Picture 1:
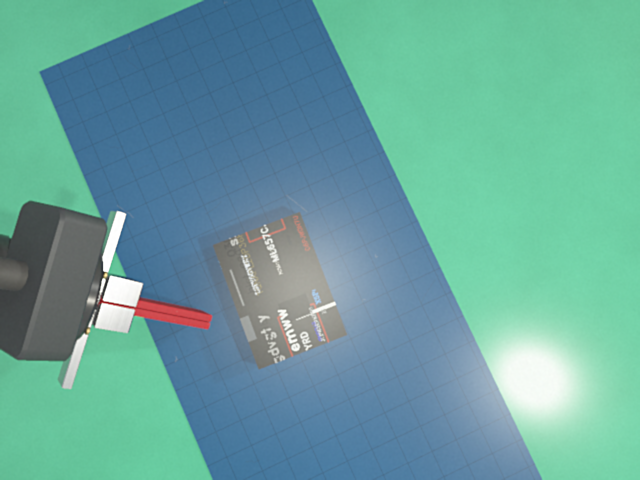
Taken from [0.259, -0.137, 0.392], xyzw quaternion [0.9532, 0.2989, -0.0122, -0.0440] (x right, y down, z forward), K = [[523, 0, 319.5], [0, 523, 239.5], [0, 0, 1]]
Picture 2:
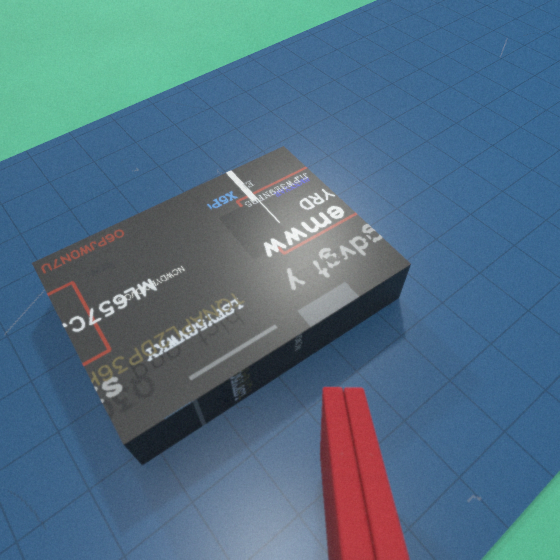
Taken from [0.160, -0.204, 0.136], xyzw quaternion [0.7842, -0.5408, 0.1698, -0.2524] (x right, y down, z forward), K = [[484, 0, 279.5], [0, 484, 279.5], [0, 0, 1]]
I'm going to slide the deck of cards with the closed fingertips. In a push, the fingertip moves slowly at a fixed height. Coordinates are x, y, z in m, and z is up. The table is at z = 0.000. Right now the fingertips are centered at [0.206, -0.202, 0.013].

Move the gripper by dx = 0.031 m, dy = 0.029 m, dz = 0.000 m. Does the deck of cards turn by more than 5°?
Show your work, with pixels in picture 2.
The push goes from [340, 420] to [277, 294].
In picture 2, it goes mostly up.
The center of mass is at [223, 281]. Projected to the push's height, it's at [222, 273].
The push's line passes right of the center of mass.
Pushing up, right of the center of mass, turns it counterclockwise.
Answer: Yes.
